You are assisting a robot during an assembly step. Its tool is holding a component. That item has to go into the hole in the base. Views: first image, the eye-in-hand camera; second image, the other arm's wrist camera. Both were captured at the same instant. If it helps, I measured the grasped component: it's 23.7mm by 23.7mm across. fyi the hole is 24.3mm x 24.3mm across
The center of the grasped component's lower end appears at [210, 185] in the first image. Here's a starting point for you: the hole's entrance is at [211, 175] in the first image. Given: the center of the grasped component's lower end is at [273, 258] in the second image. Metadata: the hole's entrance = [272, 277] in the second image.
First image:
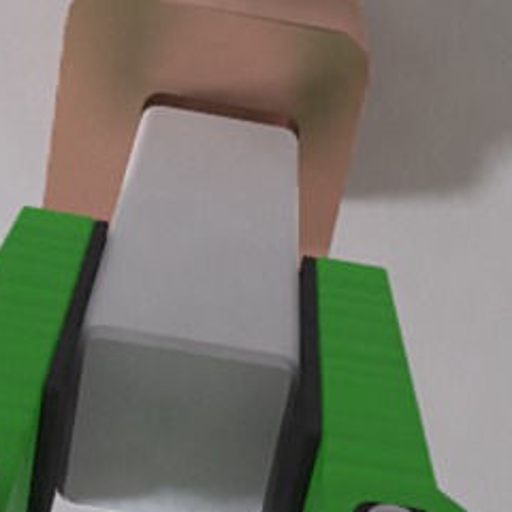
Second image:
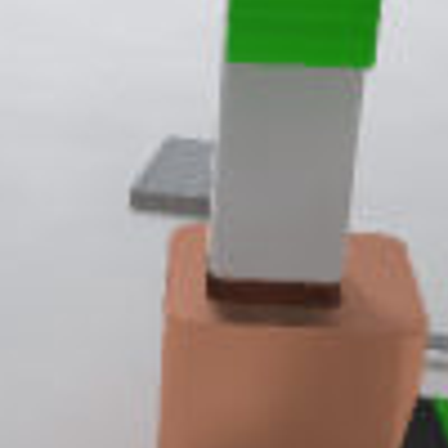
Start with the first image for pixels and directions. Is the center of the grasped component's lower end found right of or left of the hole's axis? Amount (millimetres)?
0 mm

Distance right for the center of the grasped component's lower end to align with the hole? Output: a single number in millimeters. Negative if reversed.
0
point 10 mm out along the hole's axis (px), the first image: [207, 201]
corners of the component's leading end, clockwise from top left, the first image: [150, 107], [292, 133], [266, 259], [130, 235]
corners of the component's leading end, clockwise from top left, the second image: [214, 232], [329, 238], [338, 285], [213, 278]
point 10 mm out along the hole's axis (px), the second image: [276, 226]
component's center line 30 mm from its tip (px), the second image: [287, 97]
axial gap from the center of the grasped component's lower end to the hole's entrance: 4 mm
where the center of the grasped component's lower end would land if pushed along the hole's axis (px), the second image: [272, 278]
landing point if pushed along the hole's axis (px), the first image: [211, 175]

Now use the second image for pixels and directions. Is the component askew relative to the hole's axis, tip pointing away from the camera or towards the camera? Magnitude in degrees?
0°
